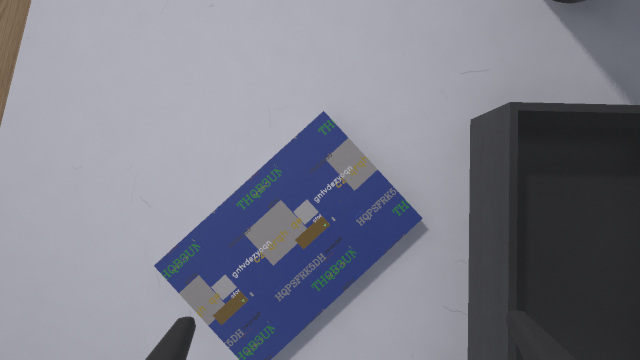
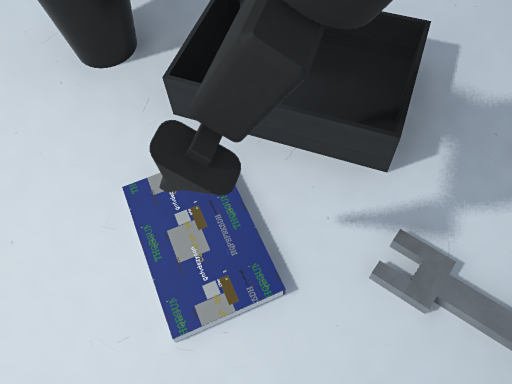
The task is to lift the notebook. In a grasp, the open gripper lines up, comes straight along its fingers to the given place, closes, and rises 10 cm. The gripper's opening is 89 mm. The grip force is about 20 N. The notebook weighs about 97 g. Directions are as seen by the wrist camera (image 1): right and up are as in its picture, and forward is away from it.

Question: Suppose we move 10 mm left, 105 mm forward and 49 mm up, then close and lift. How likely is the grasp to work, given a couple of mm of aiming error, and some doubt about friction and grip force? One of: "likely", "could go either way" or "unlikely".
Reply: unlikely

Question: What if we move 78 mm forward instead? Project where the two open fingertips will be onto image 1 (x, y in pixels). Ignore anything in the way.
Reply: (247, 263) and (429, 260)

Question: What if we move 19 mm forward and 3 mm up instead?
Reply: (213, 292) and (478, 288)

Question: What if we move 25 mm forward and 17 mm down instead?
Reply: (218, 343) and (471, 338)

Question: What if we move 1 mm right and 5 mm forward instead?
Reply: (204, 316) and (502, 310)
